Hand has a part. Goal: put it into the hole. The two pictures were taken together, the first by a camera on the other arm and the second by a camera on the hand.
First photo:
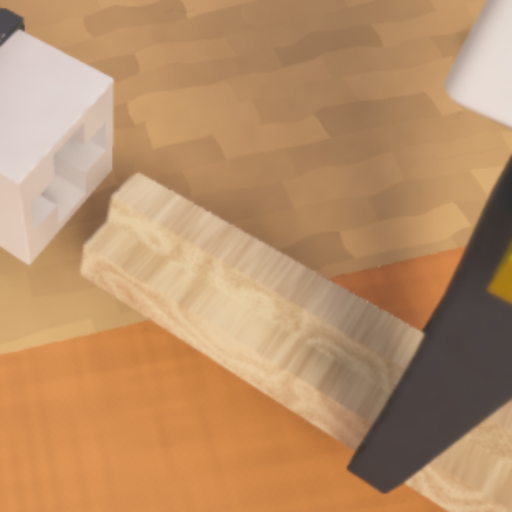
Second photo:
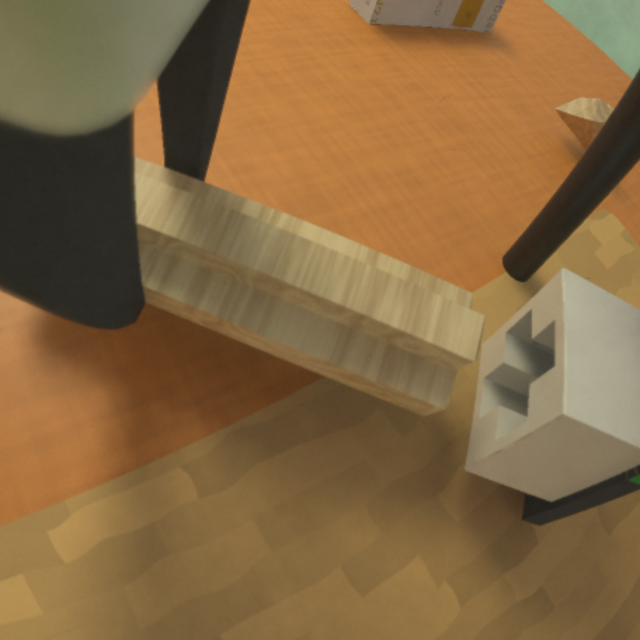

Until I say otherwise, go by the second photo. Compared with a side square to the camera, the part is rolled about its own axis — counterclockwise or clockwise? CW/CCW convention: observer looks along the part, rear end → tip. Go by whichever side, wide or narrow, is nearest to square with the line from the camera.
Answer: counterclockwise
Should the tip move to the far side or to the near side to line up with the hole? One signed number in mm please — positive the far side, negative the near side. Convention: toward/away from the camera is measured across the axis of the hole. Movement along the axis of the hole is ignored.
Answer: -6
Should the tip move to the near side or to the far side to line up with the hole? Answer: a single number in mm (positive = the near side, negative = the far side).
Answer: 6
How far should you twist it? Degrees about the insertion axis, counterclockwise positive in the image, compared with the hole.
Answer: +13
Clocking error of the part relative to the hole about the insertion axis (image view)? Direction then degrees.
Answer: CW 13 deg
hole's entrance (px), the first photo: [70, 175]
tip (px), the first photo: [113, 223]
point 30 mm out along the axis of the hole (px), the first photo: [176, 238]
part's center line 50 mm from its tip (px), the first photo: [303, 337]
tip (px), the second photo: [453, 356]
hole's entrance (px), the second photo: [515, 372]
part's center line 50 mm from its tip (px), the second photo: [254, 273]
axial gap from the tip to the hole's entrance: 14 mm
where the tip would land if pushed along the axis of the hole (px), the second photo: [501, 377]
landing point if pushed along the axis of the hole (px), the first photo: [67, 195]
